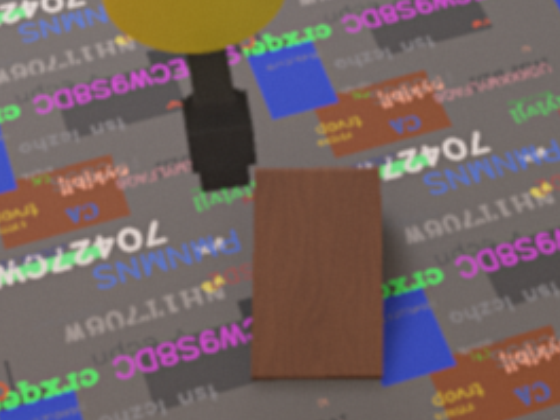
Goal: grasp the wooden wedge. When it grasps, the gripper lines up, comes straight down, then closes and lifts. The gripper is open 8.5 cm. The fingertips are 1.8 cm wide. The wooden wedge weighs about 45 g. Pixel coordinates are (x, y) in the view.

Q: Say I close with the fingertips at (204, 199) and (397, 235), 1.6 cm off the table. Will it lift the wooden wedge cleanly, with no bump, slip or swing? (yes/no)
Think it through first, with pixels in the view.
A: Way in: clear.
The fingers overlap it by 1.1 cm from their tips.
Width at the pads: 5.9 cm
Once gripped, the pads press on it about 15° from head-on.
Weight: about 45 g
Center of mass: (318, 253), 1.4 cm horizontally from the middle of where it's gripped
The pads can hold that.
Answer: yes
